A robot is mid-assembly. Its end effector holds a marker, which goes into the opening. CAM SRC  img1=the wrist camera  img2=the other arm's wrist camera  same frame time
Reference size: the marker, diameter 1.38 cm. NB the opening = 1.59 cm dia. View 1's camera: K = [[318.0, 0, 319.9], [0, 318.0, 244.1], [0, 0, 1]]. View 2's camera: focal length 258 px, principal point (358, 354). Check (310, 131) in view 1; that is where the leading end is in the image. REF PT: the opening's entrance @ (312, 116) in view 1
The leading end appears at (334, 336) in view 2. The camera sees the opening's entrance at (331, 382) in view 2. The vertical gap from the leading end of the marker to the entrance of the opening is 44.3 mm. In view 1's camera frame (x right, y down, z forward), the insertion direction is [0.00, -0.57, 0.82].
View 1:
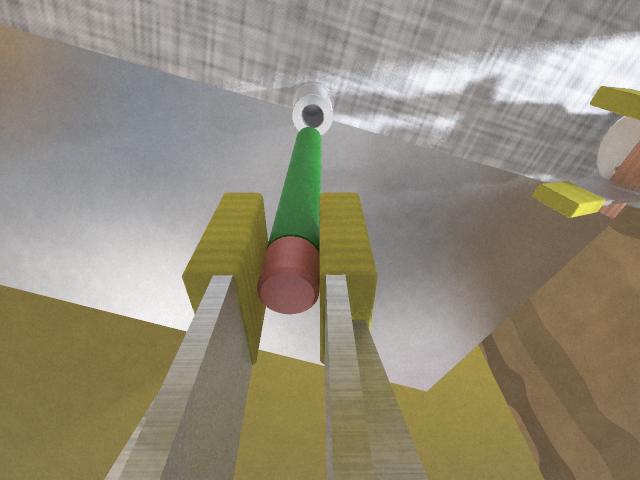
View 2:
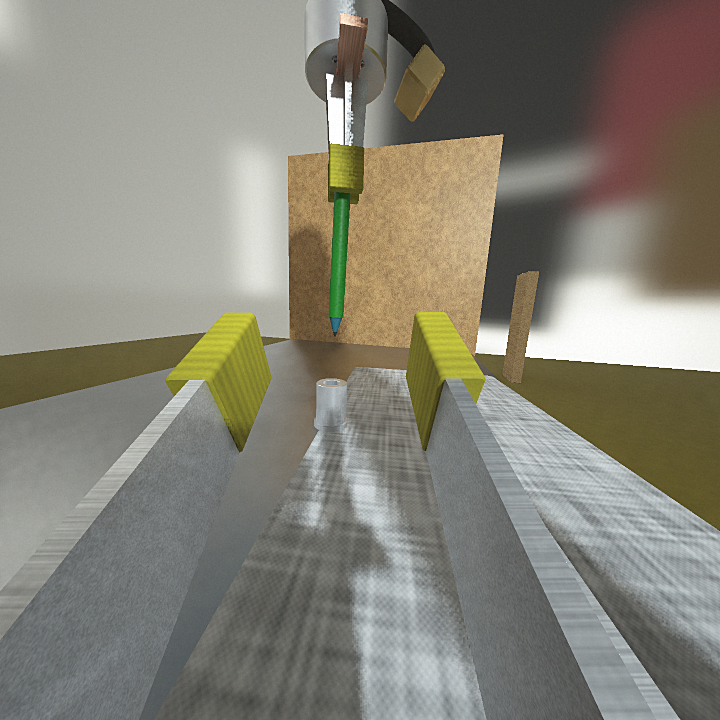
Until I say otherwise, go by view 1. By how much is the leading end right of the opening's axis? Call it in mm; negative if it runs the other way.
-0.5
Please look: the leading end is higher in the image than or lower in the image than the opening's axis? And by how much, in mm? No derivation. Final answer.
Higher, 1.9 mm
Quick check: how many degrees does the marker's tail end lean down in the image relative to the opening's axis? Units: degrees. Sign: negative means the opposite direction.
-2
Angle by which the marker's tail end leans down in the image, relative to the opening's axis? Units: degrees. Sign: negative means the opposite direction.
-2
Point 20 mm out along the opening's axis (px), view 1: (311, 124)
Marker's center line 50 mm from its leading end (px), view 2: (337, 281)
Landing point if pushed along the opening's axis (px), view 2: (333, 382)
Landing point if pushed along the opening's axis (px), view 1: (311, 113)
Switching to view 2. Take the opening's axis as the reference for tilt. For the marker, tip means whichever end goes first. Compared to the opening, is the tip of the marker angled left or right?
Left.
